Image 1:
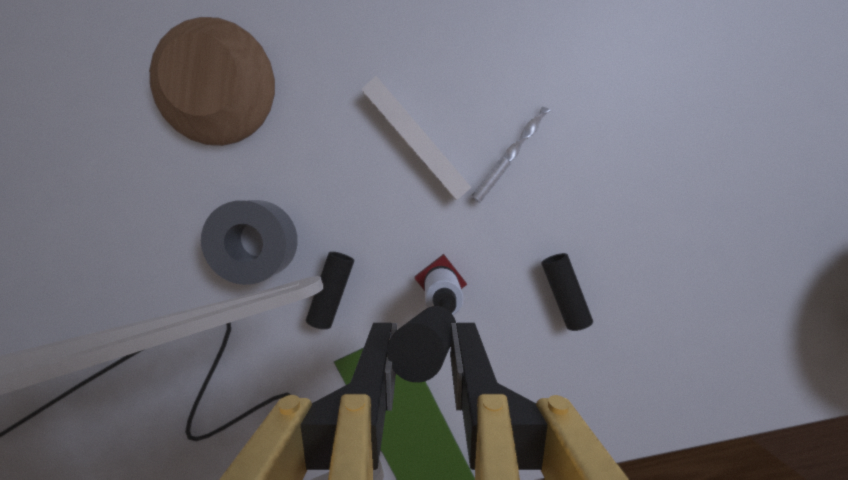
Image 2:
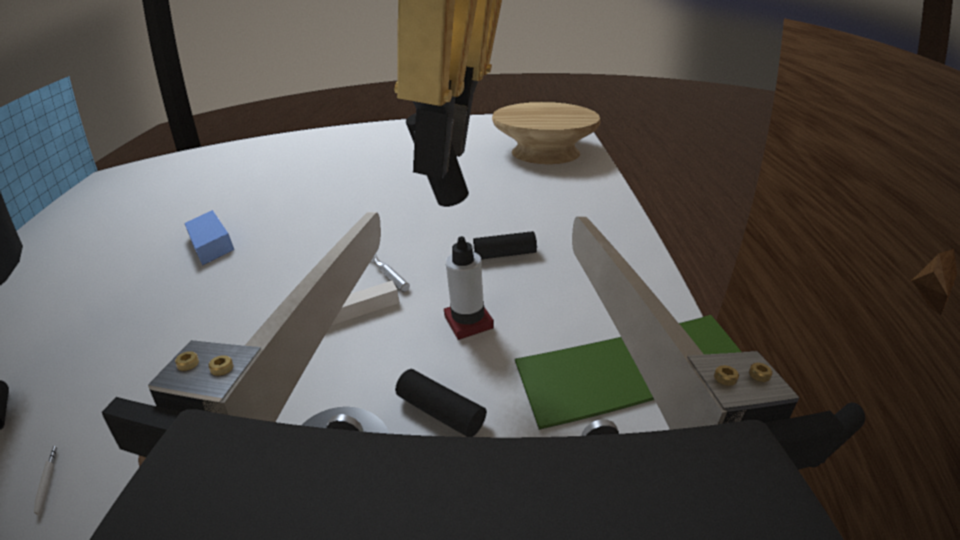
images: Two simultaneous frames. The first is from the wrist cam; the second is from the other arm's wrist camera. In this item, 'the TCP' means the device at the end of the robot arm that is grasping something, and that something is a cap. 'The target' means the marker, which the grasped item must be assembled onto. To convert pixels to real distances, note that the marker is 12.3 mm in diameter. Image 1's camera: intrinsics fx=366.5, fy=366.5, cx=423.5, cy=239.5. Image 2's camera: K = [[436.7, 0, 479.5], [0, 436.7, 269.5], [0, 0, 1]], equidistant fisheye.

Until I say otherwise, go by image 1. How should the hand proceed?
Tilt the cap's tail end 8 degrees to the right and 12 degrees away from the viewer, pivoting on its leading end. Move the cap 5 mm to the right and 1 mm away from the viewer. Then slide it straight on.
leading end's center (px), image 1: (436, 326)
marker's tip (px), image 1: (446, 307)
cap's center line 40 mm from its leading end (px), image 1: (418, 349)
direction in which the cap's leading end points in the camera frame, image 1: [0.16, 0.07, 0.98]
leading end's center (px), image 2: (453, 197)
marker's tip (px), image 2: (461, 237)
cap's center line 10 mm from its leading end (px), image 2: (446, 180)
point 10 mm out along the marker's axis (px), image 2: (459, 221)
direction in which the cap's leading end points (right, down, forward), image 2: [0.27, 0.72, 0.64]
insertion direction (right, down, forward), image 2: [0.05, 0.82, 0.57]
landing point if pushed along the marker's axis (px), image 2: (457, 243)
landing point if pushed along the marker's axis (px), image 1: (434, 306)
